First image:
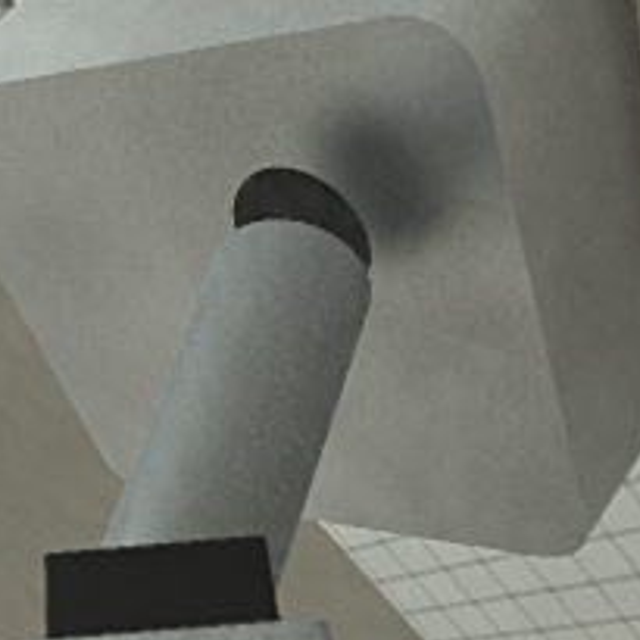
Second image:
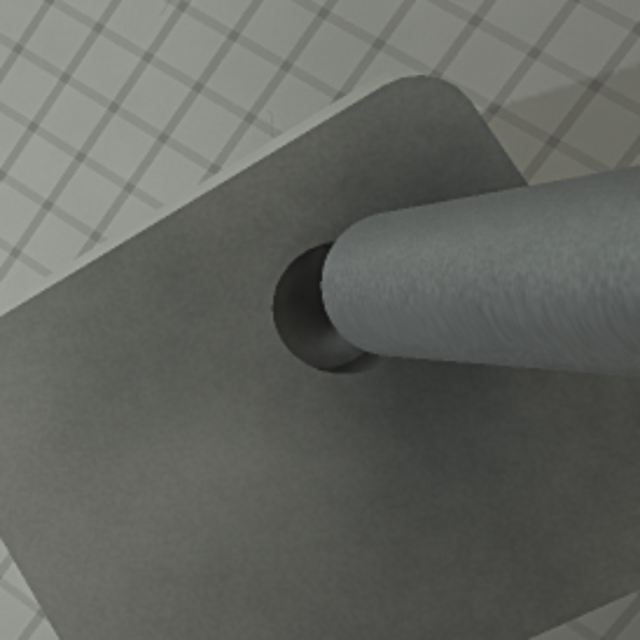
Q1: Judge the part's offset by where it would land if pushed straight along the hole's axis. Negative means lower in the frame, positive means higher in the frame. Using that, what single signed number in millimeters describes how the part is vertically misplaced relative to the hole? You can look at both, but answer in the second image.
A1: +3.0 mm
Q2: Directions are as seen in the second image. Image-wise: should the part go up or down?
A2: Down
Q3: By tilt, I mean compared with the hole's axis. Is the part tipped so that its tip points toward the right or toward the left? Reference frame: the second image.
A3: Its tip points toward the left.
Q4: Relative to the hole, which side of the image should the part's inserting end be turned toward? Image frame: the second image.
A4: Right
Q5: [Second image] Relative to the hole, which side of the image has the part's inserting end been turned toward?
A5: Left
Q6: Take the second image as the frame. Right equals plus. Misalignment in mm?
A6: 3.9 mm
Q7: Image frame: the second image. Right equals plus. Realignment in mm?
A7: -3.9 mm
